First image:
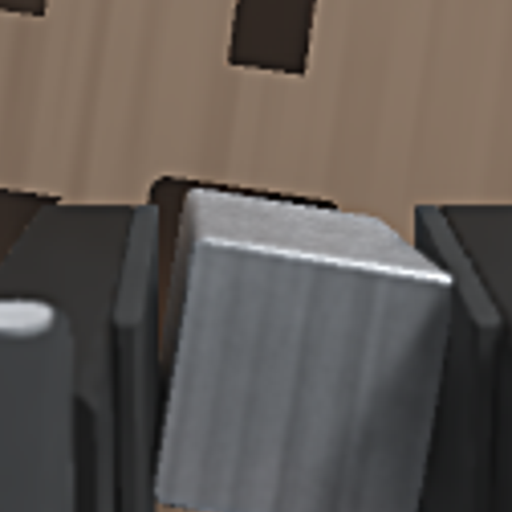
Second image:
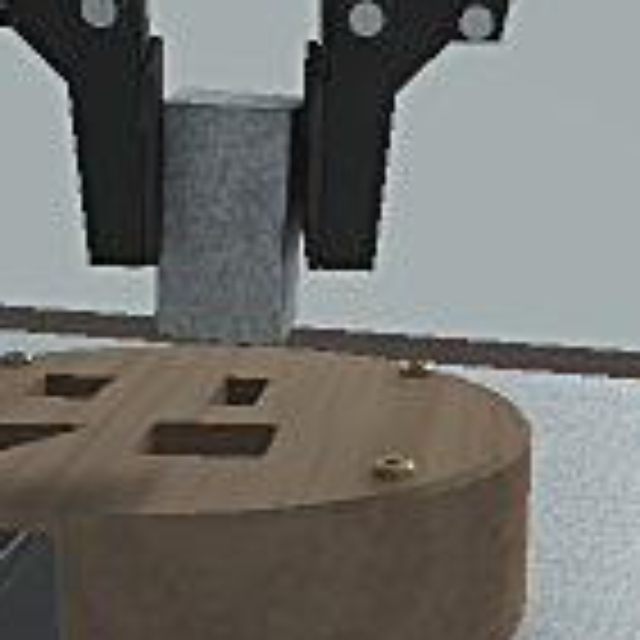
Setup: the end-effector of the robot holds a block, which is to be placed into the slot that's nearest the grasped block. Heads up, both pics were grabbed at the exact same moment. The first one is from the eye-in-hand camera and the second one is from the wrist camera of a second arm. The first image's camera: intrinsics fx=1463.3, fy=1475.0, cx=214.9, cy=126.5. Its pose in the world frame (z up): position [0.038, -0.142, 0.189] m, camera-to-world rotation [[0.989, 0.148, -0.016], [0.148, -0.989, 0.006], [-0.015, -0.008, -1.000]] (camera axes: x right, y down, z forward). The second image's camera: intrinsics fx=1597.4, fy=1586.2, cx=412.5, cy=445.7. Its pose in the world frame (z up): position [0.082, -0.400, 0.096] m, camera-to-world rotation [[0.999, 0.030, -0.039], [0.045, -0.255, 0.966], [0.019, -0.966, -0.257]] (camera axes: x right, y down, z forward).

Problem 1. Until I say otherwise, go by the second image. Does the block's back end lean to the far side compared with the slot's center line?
No

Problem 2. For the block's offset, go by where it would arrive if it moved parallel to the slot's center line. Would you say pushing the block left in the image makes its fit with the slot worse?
No

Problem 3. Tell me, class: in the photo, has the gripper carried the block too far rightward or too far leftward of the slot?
It has carried it too far rightward.

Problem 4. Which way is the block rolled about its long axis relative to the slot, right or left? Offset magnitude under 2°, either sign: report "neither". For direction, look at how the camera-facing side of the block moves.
neither

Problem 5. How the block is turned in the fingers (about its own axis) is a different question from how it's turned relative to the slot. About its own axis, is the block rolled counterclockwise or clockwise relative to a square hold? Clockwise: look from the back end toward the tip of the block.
Clockwise

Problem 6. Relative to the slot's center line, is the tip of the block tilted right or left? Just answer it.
Left

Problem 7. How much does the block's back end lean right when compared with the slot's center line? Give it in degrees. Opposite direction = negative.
3
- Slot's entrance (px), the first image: (233, 286)
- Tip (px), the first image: (269, 303)
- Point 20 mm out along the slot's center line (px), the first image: (232, 307)
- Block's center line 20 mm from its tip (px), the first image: (287, 347)
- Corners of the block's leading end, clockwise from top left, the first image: (186, 186), (386, 219), (352, 418), (153, 387)
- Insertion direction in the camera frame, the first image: [0.02, 0.01, 1.00]
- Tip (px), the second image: (227, 327)
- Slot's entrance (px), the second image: (206, 438)
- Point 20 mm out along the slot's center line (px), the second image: (204, 314)
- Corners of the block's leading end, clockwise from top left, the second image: (179, 308), (297, 318), (280, 348), (153, 336)
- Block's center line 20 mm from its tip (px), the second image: (232, 200)
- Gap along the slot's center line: 18 mm
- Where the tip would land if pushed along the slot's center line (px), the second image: (229, 438)
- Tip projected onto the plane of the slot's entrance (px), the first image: (266, 284)
